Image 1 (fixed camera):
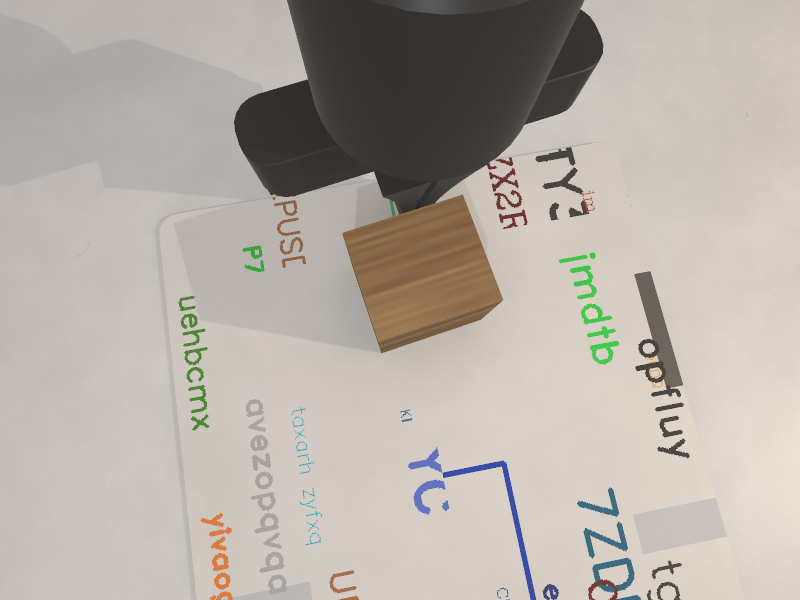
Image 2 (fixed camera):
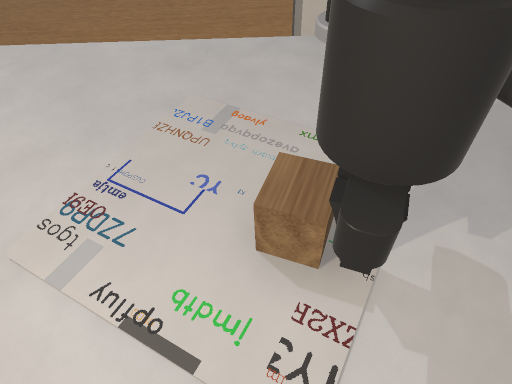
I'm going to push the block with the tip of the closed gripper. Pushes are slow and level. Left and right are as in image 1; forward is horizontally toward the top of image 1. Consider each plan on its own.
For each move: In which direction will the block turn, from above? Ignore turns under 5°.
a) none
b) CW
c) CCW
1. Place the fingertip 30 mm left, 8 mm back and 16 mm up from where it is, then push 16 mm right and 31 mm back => c
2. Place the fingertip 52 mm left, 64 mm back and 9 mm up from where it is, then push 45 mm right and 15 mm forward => a
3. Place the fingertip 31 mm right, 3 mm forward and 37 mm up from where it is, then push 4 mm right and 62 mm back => b
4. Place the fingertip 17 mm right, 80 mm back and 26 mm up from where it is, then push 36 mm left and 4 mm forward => b
